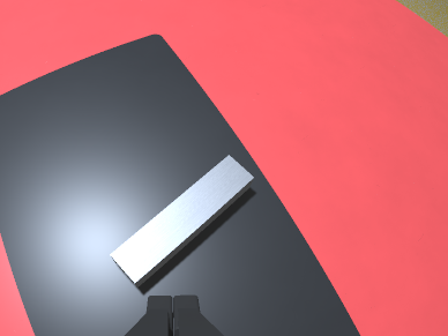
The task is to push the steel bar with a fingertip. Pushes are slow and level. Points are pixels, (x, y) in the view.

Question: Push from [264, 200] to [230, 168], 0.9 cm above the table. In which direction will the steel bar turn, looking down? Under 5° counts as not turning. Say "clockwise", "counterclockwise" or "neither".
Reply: counterclockwise
